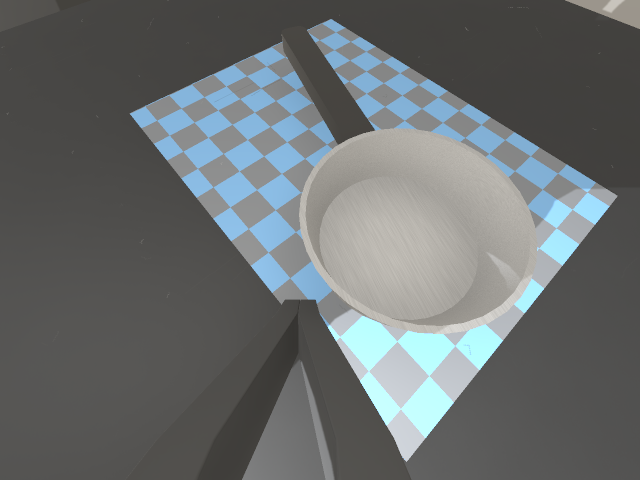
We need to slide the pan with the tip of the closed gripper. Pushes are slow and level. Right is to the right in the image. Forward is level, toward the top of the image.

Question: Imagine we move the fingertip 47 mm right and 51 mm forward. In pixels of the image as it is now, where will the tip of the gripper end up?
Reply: (375, 236)

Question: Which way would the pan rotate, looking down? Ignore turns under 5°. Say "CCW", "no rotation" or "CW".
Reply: no rotation

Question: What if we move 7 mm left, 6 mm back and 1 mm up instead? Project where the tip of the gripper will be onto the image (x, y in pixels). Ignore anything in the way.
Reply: (287, 329)

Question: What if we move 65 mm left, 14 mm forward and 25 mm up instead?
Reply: (168, 280)

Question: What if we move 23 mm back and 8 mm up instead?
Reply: (297, 364)

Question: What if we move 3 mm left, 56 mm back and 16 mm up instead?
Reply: (285, 451)
